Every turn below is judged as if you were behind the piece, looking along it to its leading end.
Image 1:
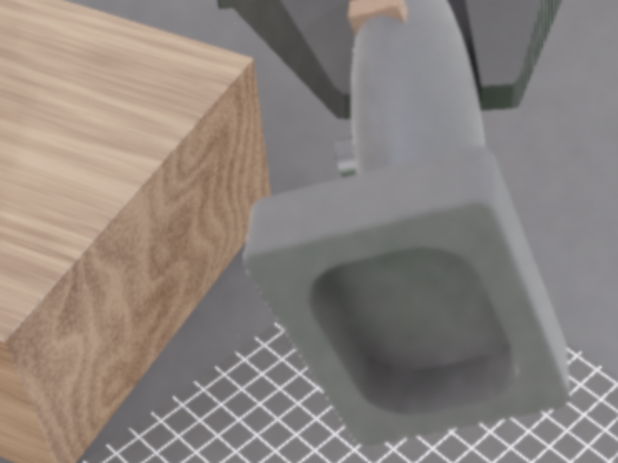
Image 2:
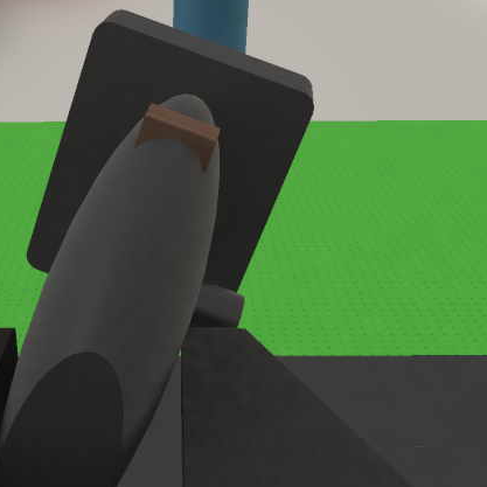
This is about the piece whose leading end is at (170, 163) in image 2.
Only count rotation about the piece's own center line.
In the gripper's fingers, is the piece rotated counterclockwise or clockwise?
Clockwise
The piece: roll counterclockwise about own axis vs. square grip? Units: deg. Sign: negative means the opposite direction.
-18.7
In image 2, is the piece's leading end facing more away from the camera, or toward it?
Away
